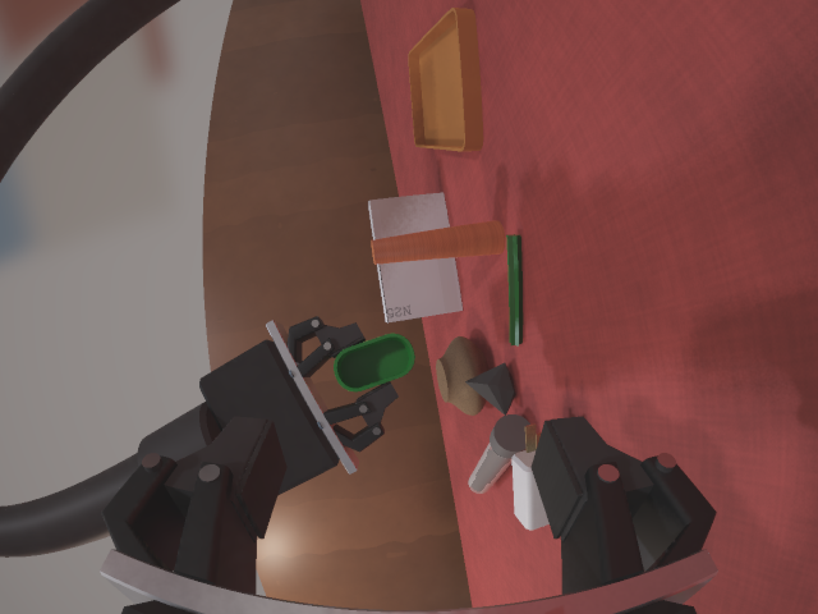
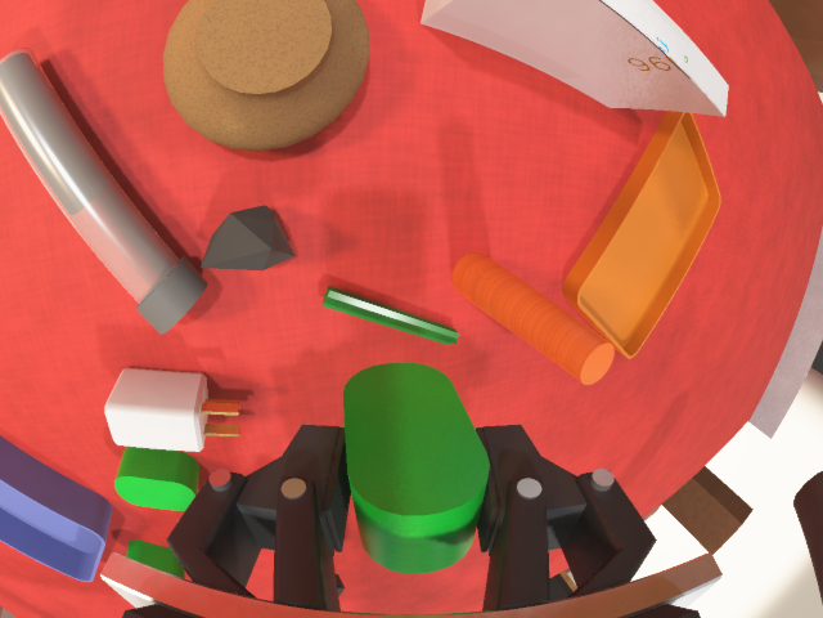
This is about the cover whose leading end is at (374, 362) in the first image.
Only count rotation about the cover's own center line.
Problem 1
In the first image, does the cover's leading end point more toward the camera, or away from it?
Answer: toward
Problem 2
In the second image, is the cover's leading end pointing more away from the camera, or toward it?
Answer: away
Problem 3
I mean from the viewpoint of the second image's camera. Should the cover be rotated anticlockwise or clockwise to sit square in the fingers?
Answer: clockwise
